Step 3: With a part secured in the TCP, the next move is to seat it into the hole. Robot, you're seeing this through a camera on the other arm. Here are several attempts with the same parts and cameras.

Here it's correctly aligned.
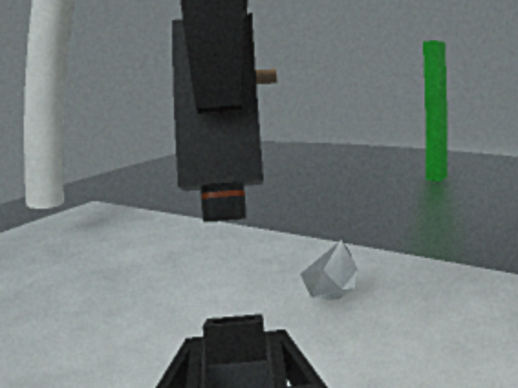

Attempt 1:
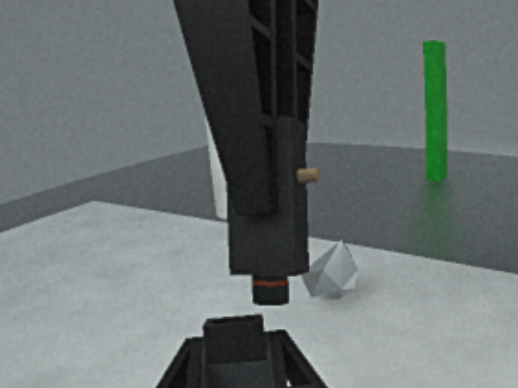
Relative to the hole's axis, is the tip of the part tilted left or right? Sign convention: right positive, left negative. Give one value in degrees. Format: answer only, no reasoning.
-3
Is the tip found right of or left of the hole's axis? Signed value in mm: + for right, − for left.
11.1
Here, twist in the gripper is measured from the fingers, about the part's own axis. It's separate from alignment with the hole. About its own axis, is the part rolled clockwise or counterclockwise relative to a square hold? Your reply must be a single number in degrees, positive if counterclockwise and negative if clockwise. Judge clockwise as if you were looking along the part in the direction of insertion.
0

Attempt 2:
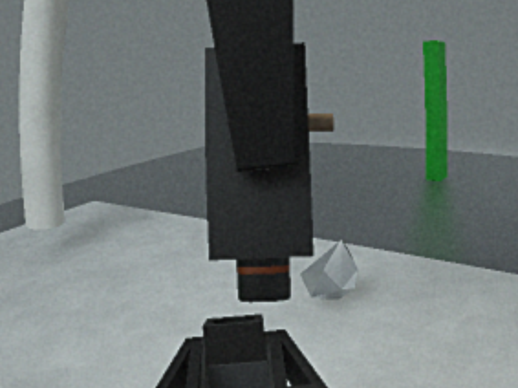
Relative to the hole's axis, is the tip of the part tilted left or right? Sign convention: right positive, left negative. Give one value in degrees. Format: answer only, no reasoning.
-2
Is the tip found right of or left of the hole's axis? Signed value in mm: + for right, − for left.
7.9
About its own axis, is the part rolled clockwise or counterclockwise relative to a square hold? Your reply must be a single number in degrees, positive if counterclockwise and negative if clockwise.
-5

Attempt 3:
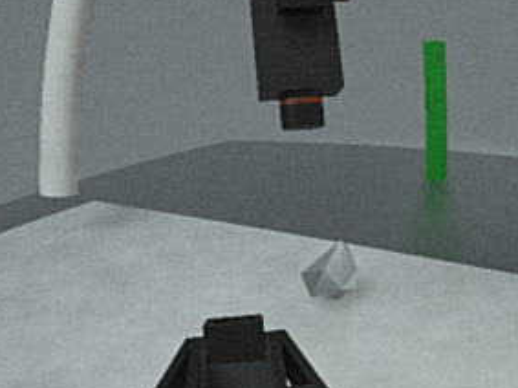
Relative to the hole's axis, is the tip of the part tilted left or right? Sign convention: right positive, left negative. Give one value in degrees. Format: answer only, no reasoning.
1
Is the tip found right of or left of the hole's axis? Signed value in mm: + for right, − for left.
22.7
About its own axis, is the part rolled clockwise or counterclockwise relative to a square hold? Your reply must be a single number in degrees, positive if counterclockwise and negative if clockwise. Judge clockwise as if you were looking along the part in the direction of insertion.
1

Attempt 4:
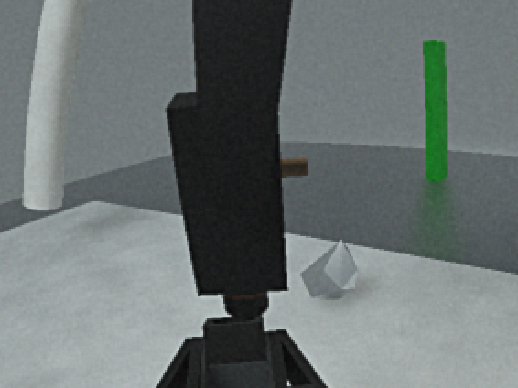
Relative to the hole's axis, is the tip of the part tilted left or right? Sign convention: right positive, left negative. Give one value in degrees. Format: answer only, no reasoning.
2
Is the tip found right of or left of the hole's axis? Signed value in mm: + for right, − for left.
3.8
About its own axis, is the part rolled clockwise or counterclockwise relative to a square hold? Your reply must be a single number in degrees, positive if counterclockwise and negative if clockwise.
-4

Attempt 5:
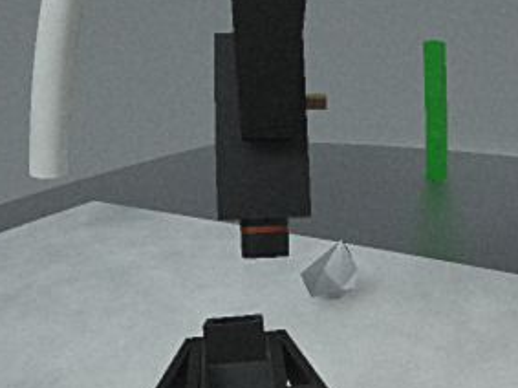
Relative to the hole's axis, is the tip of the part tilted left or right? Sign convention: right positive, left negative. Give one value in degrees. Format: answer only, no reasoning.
-2
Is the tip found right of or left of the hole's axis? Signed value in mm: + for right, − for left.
9.6
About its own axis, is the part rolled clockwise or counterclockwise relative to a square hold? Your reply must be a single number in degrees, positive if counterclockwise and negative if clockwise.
0

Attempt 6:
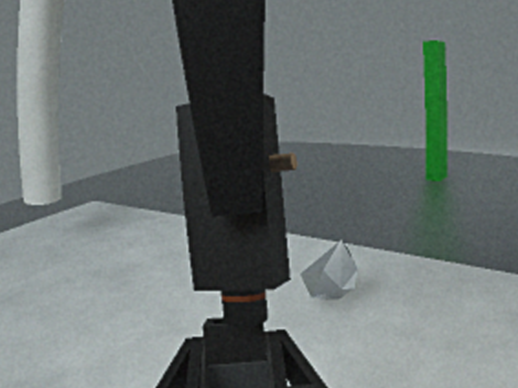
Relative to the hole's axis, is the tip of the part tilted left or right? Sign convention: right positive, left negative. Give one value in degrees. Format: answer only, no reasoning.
1
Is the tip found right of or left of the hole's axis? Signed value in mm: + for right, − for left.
3.3
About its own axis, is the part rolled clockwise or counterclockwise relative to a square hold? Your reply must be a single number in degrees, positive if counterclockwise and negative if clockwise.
-24

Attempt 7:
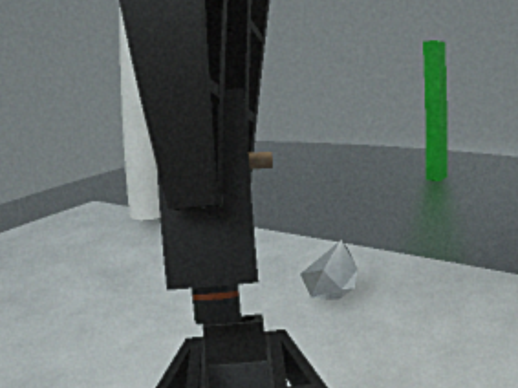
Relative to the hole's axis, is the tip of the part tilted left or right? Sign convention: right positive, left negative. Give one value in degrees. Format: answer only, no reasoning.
0
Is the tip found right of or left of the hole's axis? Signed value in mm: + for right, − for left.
-4.0
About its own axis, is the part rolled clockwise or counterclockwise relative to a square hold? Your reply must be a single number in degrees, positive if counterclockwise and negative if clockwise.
16
